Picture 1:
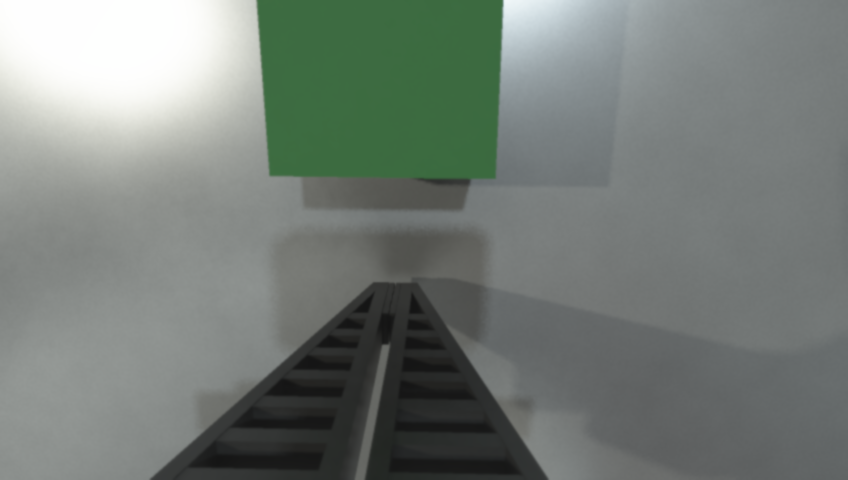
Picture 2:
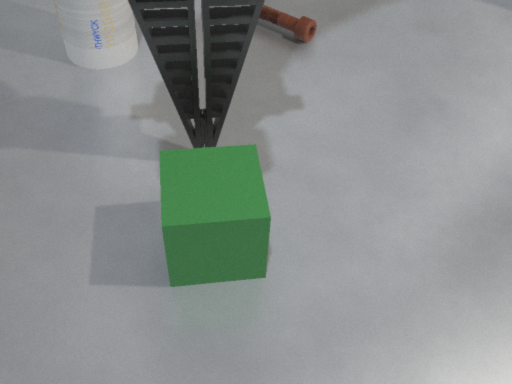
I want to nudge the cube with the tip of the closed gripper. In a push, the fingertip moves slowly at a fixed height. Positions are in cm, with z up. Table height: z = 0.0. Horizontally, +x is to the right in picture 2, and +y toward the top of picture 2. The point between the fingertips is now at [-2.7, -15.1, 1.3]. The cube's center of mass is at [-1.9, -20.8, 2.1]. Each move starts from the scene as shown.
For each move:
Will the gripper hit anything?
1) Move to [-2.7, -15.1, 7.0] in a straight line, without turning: No.
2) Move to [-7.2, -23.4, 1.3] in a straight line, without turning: Yes.
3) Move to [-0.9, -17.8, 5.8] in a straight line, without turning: No.
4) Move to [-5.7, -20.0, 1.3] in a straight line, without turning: Yes.
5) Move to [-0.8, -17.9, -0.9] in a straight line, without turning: Yes.
